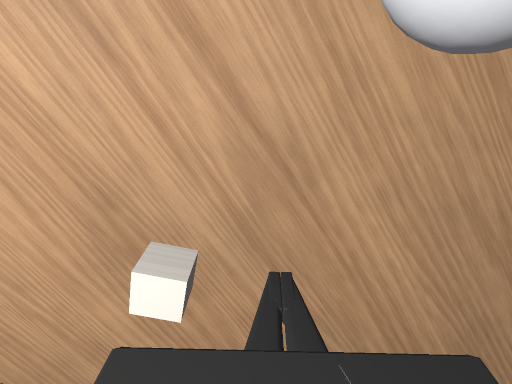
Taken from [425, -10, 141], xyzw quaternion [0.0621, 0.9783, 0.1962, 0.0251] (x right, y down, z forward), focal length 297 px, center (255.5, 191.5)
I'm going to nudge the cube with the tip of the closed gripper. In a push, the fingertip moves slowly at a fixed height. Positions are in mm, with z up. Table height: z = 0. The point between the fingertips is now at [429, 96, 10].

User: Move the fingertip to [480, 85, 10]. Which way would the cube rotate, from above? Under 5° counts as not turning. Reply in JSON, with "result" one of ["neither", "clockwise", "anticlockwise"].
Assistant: {"result": "anticlockwise"}

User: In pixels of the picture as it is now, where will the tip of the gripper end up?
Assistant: [182, 270]

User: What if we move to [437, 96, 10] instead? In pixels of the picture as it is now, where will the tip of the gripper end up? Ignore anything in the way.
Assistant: [264, 280]

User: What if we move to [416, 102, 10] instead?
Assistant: [304, 285]
